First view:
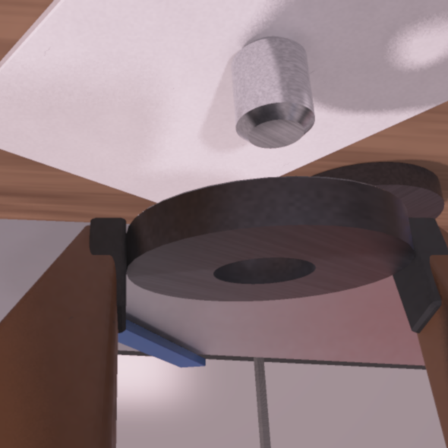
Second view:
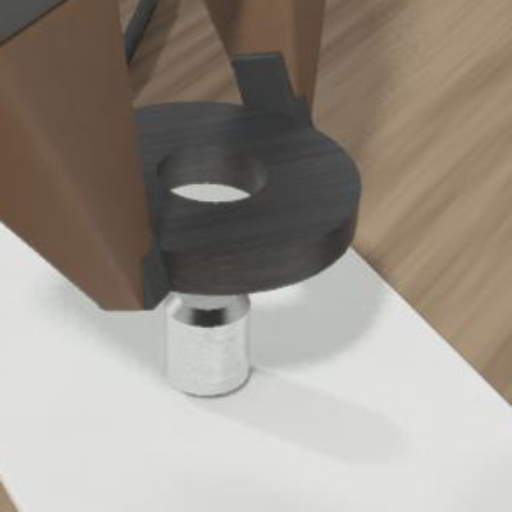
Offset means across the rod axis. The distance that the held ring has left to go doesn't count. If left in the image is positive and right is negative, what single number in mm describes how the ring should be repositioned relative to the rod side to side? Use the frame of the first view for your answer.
-4.0 mm
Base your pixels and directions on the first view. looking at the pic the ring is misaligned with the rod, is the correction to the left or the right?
to the right
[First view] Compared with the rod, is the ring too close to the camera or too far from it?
Too far
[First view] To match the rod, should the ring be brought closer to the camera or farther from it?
Closer
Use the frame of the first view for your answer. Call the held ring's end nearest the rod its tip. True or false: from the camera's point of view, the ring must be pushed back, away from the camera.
False
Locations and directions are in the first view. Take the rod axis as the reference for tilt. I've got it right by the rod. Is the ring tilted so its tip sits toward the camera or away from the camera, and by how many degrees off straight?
Tip toward the camera, 2.5°
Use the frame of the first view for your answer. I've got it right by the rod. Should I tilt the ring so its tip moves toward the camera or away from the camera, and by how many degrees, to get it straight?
Tip away from the camera, 2.5°
